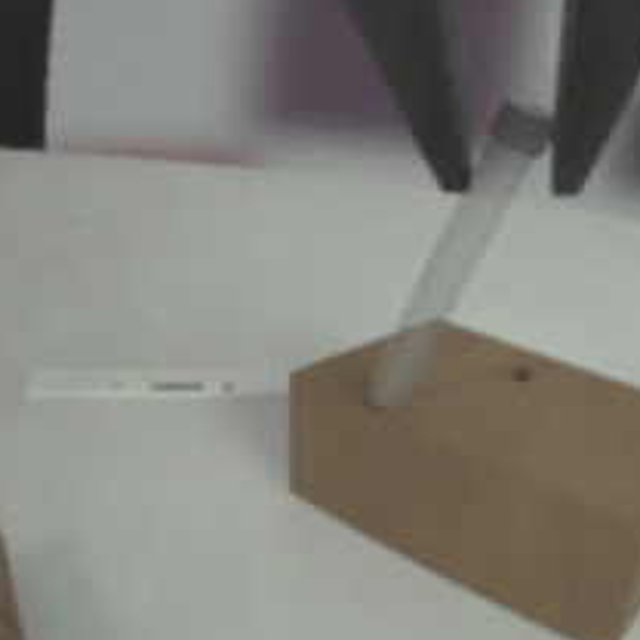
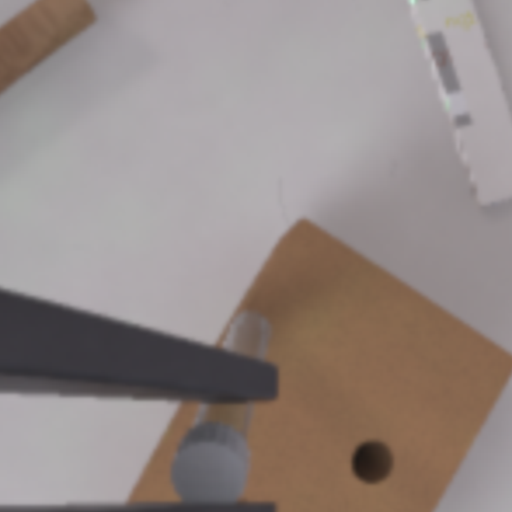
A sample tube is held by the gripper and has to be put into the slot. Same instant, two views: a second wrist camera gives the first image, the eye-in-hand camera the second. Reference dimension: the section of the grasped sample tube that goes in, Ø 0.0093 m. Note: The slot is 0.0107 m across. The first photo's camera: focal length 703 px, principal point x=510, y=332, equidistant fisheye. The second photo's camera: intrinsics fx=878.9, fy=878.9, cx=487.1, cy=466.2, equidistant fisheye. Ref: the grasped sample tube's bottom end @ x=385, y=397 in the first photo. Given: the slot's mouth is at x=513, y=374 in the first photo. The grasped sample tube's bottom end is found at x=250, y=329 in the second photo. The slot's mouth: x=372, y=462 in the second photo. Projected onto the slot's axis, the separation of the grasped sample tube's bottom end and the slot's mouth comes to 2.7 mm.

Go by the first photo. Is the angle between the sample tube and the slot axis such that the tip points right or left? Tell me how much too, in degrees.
Left, 18°

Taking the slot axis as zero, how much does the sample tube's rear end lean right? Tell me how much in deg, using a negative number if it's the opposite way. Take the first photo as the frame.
+18

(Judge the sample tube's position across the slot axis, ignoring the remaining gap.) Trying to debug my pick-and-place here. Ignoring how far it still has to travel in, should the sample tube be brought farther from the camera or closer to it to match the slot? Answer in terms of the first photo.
Farther

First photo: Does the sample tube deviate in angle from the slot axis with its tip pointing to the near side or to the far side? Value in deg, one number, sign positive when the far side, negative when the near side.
+11

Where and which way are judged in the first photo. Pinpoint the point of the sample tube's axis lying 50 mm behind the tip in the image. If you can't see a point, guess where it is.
x=475, y=219

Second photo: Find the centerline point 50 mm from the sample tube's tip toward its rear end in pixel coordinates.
x=226, y=412

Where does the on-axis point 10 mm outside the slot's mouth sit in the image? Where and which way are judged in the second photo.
x=383, y=467

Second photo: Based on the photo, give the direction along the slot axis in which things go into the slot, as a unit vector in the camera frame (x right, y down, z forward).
[-0.37, -0.12, 0.92]

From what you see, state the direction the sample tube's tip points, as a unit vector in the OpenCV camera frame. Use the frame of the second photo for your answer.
[-0.16, -0.43, 0.89]

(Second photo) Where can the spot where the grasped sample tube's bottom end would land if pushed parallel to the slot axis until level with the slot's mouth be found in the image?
x=249, y=329

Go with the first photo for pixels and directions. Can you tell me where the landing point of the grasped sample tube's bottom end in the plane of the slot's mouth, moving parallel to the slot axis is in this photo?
x=384, y=407

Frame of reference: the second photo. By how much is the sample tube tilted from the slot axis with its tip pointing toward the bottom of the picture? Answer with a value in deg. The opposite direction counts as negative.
-18

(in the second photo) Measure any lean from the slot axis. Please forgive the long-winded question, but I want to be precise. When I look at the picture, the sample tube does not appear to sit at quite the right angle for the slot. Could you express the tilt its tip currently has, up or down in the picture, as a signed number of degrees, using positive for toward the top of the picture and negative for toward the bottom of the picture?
+18°
